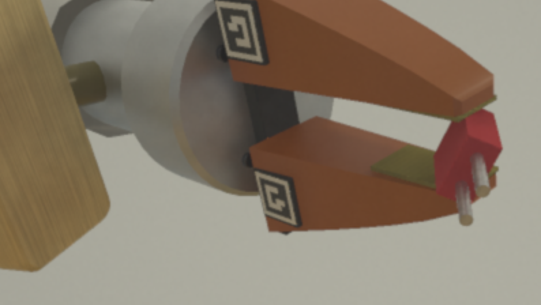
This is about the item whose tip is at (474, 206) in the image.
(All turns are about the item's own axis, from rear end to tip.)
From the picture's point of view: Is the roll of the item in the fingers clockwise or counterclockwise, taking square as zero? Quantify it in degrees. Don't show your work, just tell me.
Clockwise, 29 degrees
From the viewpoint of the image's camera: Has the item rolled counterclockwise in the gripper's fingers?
No
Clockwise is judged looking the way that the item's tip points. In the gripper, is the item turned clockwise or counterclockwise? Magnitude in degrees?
Counterclockwise, 29 degrees
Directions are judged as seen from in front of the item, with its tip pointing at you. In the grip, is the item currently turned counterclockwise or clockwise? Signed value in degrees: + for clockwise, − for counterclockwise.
29
